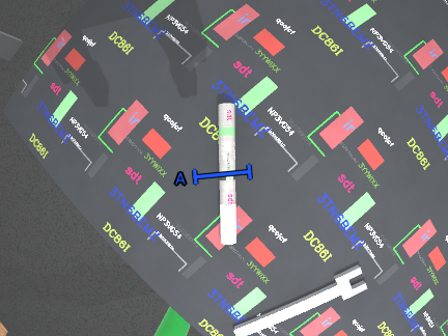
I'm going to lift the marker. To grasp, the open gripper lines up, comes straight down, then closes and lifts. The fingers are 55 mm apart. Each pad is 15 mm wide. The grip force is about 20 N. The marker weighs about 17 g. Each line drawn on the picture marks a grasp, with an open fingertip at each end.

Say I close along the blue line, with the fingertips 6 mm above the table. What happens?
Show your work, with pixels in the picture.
Open fingertips: (195, 177) and (249, 171)
Way in: clear.
The fingers overlap it by 11 mm from their tips.
Width at the pads: 15 mm
Once gripped, the pads press on it head-on.
Weight: about 17 g
Center of mass: (227, 174), 1 mm horizontally from the middle of where it's gripped
The pads can hold that.
Answer: It's held firmly, and lifts cleanly.
